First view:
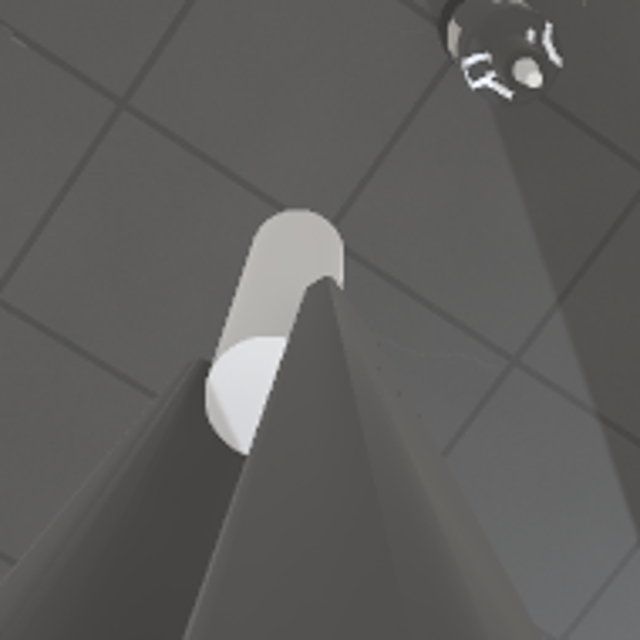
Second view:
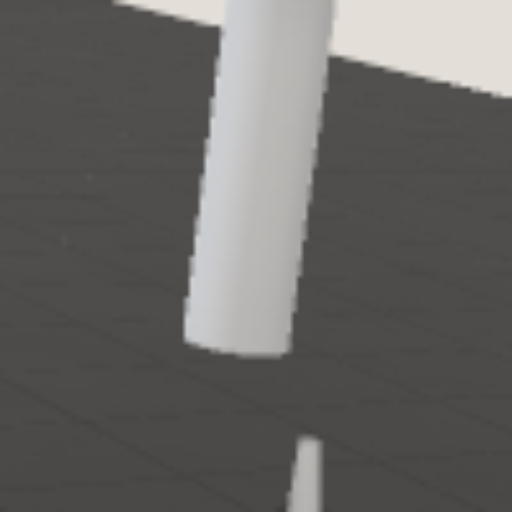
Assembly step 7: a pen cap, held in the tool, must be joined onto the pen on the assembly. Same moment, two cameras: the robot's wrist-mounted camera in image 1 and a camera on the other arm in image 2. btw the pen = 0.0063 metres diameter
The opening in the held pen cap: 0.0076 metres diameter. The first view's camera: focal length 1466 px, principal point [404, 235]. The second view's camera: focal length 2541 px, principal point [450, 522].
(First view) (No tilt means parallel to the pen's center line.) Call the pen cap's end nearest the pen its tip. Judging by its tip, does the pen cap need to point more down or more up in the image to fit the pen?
up

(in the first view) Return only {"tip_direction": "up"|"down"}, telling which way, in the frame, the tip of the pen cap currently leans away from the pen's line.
{"tip_direction": "down"}

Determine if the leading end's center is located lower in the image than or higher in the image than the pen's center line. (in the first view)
lower

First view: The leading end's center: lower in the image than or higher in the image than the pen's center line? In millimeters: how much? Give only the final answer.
lower, 21.1 mm

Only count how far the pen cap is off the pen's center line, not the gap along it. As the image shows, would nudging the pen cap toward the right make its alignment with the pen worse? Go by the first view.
No

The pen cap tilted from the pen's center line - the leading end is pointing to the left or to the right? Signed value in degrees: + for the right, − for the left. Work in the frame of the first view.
3

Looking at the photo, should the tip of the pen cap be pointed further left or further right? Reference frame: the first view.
It should be pointed further left.
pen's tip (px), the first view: [534, 79]
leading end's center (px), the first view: [297, 254]
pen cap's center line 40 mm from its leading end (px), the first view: [278, 353]
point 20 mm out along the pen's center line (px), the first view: [563, 109]
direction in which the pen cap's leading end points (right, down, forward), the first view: [-0.02, -0.22, 0.97]
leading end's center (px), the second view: [235, 345]
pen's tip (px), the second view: [309, 440]
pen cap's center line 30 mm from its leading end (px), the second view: [272, 66]
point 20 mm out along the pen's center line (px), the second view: [326, 232]
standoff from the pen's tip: 1.2 mm
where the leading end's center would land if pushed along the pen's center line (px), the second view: [234, 356]
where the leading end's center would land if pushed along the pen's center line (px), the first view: [297, 251]

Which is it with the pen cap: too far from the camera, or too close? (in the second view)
Too far from the camera, 34.9 mm.

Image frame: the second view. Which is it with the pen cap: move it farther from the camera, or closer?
Move it closer to the camera, 34.9 mm.
